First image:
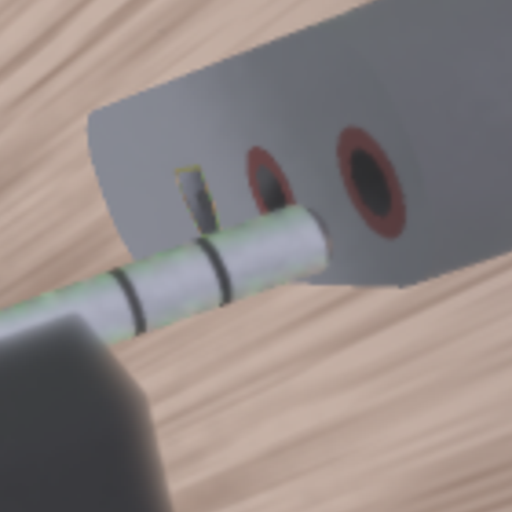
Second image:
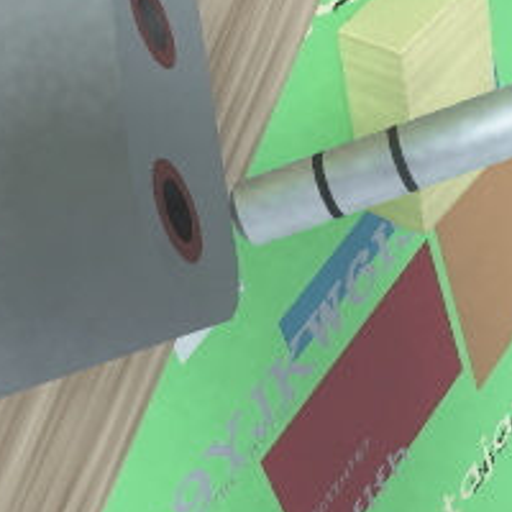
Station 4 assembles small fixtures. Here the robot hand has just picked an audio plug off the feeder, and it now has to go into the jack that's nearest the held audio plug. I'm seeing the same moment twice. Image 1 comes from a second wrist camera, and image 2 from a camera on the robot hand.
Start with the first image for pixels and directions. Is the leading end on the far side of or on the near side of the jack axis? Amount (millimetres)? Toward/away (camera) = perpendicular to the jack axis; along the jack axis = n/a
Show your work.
The first image: leading end at (319, 233), jack at (370, 182)
The second image: leading end at (238, 216), jack at (177, 210)
Let g be the gap along the axis, d the offset away from the first image's camera, and s the offset downward in the first image
s ≈ 2.7 mm
In the first image it looks 5.0 mm out along the axis: 0.93 g + 0.37 d = 5.0
In the second image it looks 2.5 mm across the axis (down is positive): -0.9 d - 0.43 s = 2.5
Solving: g = 7.0 mm, d = -4.1 mm
Answer: Near side, 4.1 mm
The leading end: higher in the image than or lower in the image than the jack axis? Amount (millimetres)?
Lower, 2.7 mm
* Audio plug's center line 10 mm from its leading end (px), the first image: (203, 274)
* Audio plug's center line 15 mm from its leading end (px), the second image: (385, 165)
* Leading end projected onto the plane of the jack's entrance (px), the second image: (172, 240)
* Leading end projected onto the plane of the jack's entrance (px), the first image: (402, 204)
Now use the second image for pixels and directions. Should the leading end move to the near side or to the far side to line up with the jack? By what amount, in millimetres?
Far side, 4.2 mm
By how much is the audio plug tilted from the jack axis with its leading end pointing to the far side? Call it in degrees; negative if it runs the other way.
0
